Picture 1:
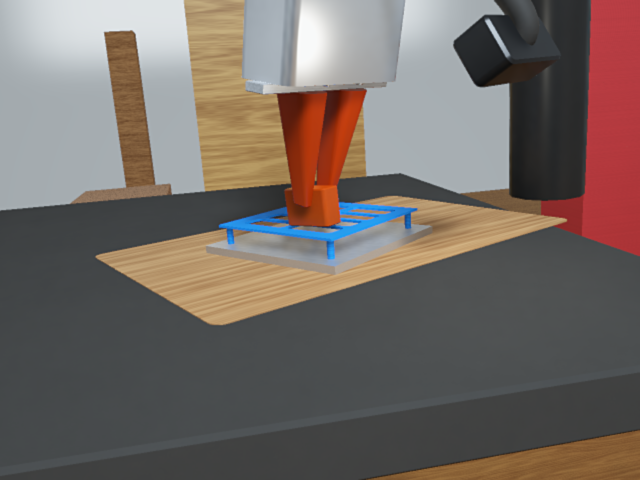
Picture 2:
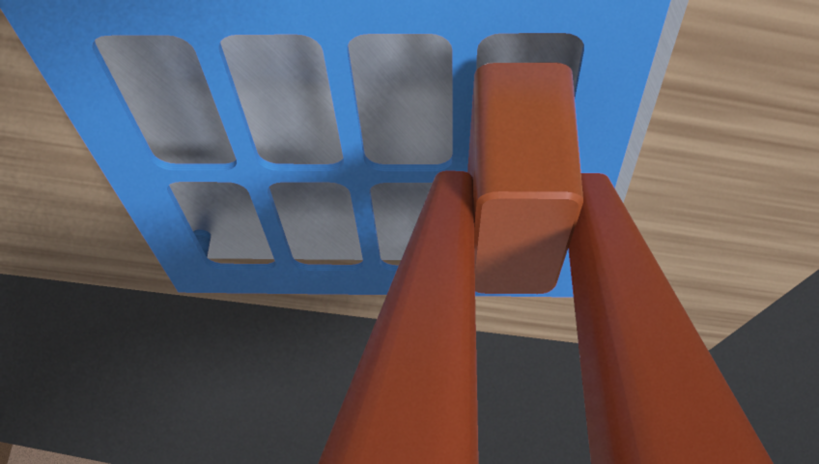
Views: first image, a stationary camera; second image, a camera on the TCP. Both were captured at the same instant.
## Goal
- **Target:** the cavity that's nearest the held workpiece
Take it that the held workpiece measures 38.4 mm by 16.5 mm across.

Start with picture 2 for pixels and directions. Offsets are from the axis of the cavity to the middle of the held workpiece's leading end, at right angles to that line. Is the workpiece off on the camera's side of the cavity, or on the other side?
the other side
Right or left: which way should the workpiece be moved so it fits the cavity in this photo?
right
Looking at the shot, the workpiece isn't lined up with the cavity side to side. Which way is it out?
Left
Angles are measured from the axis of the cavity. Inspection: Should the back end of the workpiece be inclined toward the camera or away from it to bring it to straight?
The back end should be inclined 3.6° toward the camera.
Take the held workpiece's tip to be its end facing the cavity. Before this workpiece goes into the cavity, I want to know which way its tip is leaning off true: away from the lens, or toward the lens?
Toward the lens
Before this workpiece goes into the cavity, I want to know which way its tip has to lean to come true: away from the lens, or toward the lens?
Away from the lens
